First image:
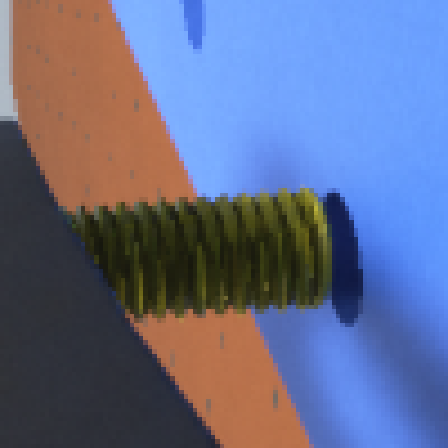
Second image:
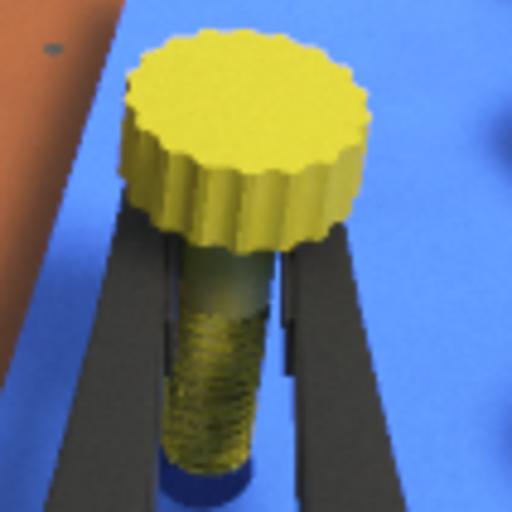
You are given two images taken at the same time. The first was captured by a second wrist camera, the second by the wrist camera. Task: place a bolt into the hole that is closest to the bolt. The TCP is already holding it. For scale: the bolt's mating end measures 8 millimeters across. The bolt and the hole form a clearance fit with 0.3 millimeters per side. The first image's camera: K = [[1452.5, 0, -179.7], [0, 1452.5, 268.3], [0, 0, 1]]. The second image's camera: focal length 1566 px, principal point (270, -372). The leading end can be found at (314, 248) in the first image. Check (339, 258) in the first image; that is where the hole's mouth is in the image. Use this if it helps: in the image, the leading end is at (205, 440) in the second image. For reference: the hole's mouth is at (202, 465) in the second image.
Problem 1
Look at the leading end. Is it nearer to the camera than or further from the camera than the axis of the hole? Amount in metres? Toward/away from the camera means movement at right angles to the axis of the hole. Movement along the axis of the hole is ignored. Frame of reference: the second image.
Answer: Further, 0.001 m

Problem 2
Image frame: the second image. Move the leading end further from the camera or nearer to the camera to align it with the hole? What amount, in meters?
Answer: Nearer, 0.001 m

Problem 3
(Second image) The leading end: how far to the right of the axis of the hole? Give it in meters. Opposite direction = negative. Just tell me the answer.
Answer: 0.000

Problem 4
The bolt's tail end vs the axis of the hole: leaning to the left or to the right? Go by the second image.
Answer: Right
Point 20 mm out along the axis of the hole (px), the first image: (21, 296)
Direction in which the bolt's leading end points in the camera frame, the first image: [1.00, -0.07, -0.05]
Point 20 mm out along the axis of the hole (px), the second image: (214, 265)
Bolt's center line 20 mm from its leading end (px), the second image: (230, 241)
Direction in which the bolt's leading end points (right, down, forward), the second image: [-0.11, 0.95, 0.30]
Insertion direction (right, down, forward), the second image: [-0.06, 0.95, 0.30]
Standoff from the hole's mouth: 0.001 m
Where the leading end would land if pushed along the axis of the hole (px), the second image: (204, 452)
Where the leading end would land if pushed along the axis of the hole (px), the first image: (333, 245)

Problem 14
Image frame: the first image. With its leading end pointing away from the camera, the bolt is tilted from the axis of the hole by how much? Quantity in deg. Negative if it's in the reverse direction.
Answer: 1

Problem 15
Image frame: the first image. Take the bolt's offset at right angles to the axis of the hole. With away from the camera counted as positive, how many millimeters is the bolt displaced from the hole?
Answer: 1 mm

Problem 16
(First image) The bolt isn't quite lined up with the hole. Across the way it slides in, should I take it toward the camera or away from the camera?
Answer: toward
